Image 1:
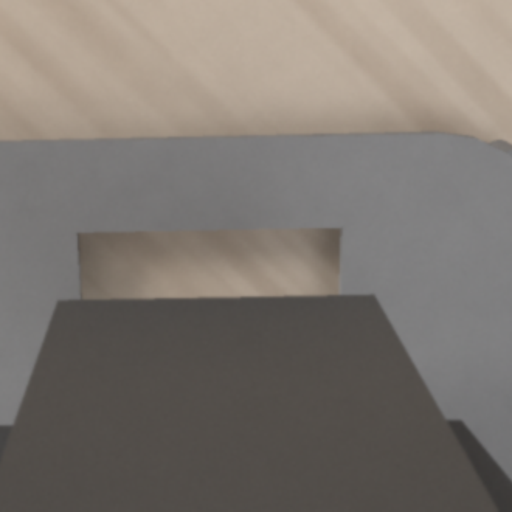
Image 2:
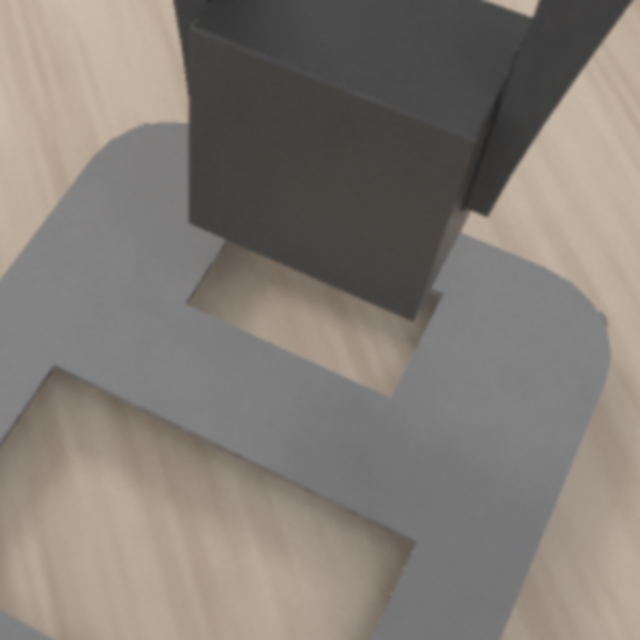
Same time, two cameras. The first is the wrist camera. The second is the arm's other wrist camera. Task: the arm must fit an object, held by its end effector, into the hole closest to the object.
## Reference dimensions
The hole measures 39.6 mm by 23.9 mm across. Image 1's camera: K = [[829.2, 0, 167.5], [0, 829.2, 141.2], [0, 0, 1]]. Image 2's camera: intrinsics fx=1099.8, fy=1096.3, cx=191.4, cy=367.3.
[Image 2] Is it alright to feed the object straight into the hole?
Yes. It's lined up and straight, so push it straight in.
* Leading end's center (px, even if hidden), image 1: (216, 380)
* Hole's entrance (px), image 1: (210, 304)
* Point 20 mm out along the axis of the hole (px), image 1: (215, 368)
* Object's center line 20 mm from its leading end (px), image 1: (224, 479)
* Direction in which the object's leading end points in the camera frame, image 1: [0.02, -0.22, 0.98]
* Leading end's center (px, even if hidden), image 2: (329, 220)
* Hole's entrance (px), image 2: (314, 298)
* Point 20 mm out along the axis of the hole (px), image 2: (327, 231)
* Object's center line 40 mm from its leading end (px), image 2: (364, 32)
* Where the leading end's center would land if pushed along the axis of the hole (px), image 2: (314, 298)
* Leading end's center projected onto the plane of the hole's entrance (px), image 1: (210, 305)
